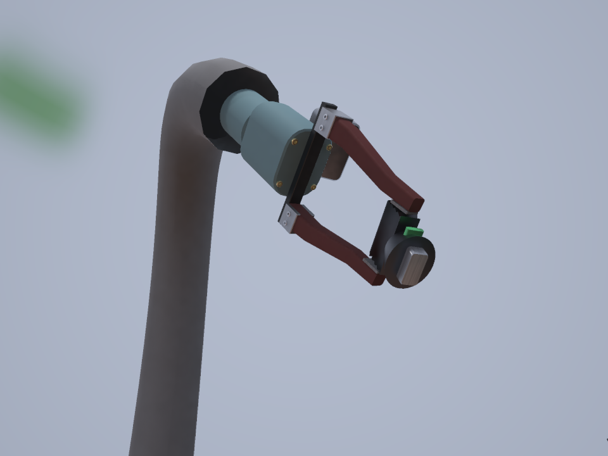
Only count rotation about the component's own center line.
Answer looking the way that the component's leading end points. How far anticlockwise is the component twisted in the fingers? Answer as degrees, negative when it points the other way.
-6.3
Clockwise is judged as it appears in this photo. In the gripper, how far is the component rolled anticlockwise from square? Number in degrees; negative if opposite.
6.3
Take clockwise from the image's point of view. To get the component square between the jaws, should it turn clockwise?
Yes
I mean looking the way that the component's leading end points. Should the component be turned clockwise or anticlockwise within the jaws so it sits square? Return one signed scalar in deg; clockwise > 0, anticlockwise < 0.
-6.3
